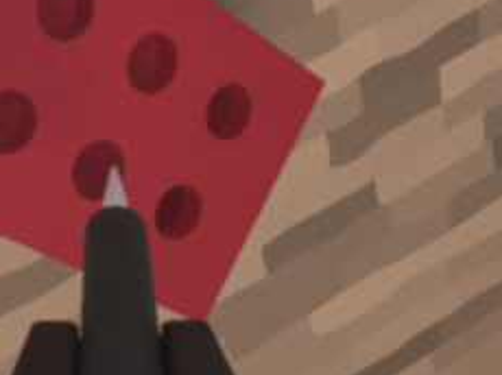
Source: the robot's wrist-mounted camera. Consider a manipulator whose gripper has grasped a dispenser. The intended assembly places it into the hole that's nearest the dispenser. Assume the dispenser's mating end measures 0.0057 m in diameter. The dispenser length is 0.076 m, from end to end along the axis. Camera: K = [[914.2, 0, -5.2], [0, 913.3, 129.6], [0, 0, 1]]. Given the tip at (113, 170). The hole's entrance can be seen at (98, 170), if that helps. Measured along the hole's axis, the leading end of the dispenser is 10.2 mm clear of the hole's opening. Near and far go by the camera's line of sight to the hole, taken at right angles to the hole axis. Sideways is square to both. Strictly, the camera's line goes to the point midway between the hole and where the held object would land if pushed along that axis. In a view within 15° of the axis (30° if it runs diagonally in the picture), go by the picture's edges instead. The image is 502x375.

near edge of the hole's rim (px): (75, 159)
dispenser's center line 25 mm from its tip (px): (115, 228)
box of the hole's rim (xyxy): [72, 139, 124, 200]
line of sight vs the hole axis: 37 degrees
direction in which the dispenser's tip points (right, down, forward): [0.11, -0.32, 0.94]
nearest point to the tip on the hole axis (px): (129, 184)
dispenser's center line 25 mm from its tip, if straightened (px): (205, 211)
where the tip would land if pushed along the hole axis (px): (83, 156)
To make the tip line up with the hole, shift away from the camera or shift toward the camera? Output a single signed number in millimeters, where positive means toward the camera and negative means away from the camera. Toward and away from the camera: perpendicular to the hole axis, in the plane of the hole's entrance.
-4.7
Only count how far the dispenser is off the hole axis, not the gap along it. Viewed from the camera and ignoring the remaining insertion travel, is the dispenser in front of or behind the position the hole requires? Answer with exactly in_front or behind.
in_front
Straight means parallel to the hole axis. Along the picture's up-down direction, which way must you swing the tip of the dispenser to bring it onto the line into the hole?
Downward
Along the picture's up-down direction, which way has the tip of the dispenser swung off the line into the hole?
Upward
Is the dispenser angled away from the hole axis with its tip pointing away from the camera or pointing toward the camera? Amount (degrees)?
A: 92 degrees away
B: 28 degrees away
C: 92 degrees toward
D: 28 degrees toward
B
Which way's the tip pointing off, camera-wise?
Away from the camera.
